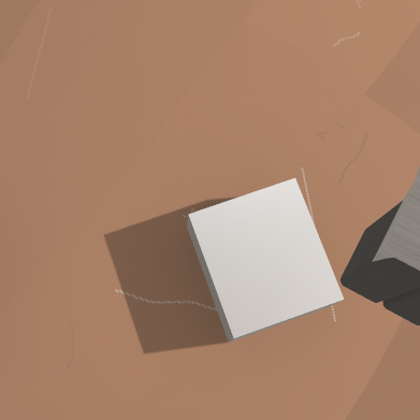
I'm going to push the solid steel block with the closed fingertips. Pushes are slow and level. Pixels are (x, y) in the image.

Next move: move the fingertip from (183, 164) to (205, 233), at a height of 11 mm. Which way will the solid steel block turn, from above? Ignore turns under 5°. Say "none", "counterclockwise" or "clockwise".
counterclockwise
